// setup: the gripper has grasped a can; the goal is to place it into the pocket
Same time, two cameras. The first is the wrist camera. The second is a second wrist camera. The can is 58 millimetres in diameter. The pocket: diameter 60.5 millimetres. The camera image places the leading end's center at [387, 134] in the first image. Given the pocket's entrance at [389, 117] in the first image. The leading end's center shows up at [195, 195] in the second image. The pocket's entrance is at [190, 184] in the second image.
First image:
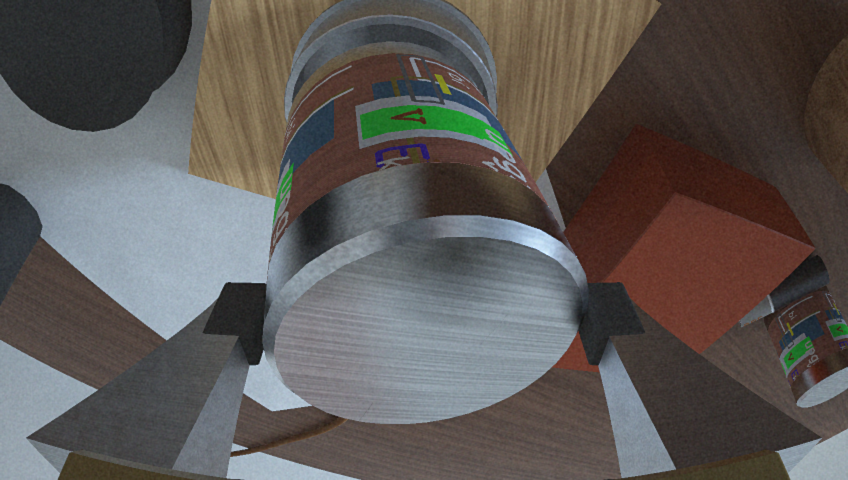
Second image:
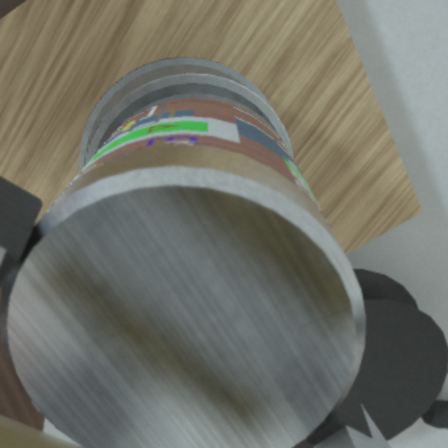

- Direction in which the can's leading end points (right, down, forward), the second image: [0.05, -0.40, 0.91]
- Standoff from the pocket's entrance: 10 mm
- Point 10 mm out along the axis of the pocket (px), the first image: [387, 135]
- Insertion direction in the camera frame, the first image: [0.00, -0.72, 0.69]
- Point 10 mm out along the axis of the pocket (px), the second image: [195, 196]

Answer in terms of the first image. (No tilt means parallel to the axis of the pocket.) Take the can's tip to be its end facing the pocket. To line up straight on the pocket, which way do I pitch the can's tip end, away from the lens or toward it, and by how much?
Toward the lens, 5°
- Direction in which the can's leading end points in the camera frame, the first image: [-0.16, -0.67, 0.73]
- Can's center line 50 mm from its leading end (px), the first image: [412, 255]
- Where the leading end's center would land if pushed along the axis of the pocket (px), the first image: [389, 117]
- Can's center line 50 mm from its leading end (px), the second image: [186, 276]
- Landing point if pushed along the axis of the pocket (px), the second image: [191, 183]
